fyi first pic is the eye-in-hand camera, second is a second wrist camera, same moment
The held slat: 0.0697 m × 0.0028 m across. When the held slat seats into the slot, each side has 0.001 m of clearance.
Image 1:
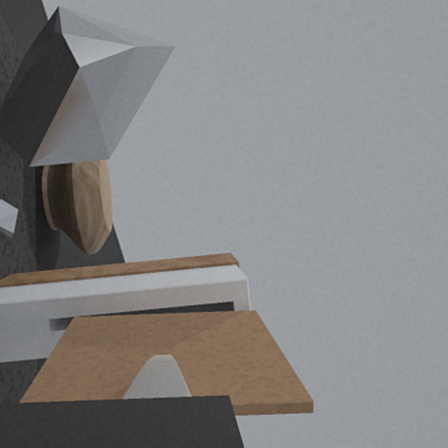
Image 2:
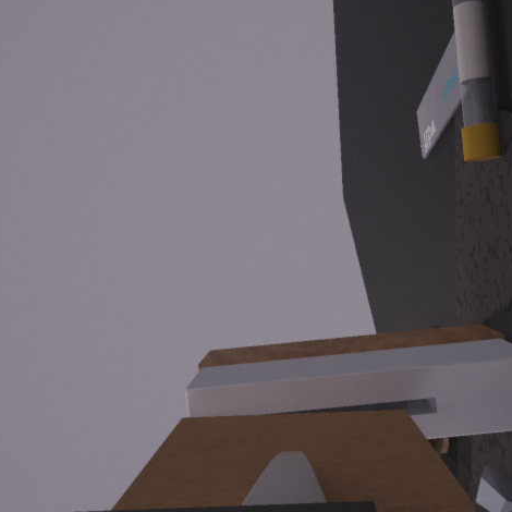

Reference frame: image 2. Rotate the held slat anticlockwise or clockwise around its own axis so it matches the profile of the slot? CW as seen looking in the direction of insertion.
Anticlockwise
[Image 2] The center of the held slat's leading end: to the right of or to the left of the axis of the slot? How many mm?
Left, 9.0 mm
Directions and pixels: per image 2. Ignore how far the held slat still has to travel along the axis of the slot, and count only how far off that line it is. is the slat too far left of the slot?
yes
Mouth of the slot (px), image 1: (141, 316)
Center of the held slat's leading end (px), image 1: (165, 317)
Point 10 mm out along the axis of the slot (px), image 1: (140, 323)
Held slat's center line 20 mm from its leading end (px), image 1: (164, 334)
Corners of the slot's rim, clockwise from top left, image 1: (48, 319), (233, 301), (234, 313), (50, 331)
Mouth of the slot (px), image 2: (322, 416)
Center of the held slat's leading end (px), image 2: (294, 417)
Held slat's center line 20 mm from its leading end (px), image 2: (293, 435)
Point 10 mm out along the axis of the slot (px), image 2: (324, 425)
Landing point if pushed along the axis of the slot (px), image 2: (294, 416)
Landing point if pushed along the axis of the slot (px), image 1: (165, 316)
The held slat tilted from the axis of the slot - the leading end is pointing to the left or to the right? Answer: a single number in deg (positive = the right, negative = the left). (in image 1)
-0.2
